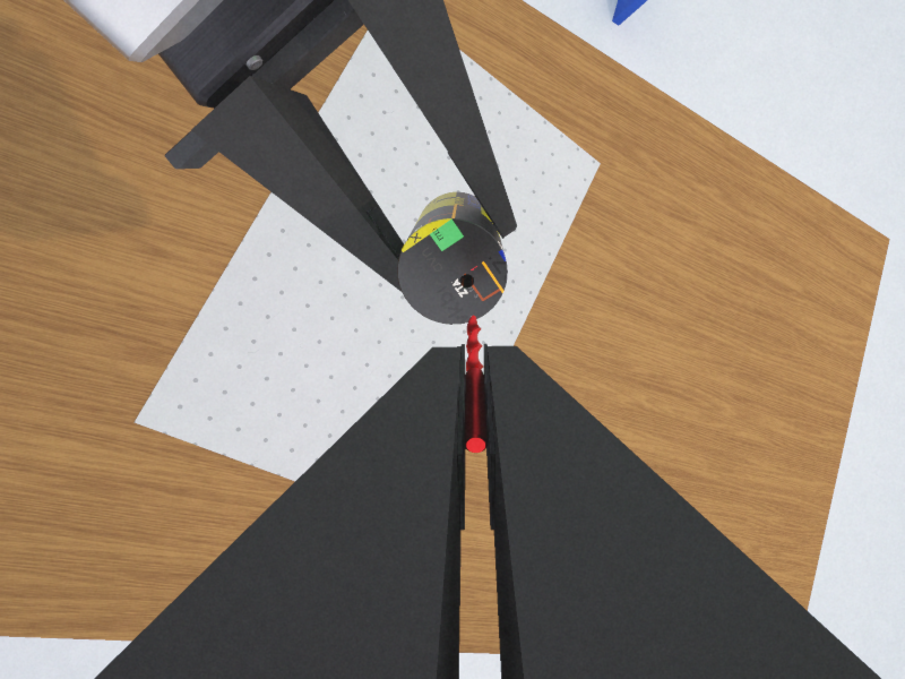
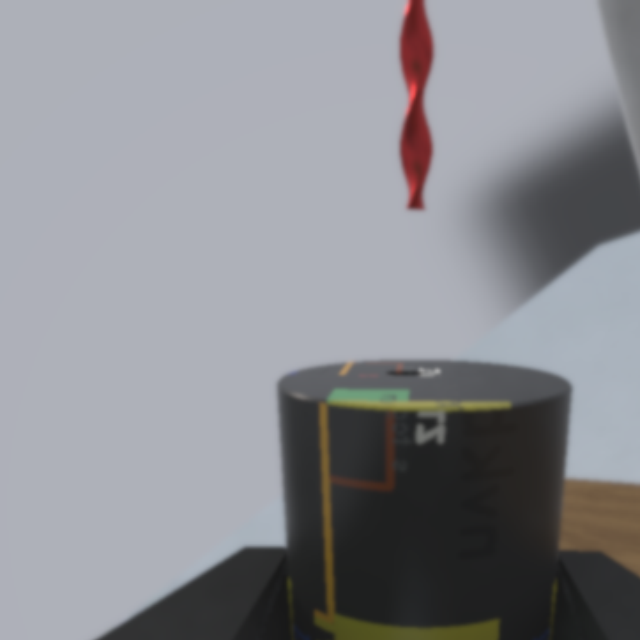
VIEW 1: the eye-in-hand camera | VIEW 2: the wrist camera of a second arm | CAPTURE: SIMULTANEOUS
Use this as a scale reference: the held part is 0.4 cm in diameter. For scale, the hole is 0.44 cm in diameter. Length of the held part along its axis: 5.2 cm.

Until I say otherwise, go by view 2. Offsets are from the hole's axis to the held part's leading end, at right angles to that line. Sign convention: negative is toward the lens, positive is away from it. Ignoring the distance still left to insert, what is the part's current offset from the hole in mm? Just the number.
5.6
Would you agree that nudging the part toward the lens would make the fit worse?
No
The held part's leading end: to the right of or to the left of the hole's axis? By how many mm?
1.4 mm right
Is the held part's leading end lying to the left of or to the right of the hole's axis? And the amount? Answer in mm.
1.4 mm right
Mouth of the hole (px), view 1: (466, 281)
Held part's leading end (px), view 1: (473, 321)
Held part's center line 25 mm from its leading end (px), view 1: (474, 366)
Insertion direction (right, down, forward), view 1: [0.02, -0.42, 0.91]
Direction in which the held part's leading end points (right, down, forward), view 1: [0.02, -0.41, 0.91]
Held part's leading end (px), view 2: (416, 209)
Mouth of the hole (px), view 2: (404, 372)
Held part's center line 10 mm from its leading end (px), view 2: (416, 117)
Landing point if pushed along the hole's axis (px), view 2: (414, 366)
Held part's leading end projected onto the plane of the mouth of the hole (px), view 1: (473, 297)
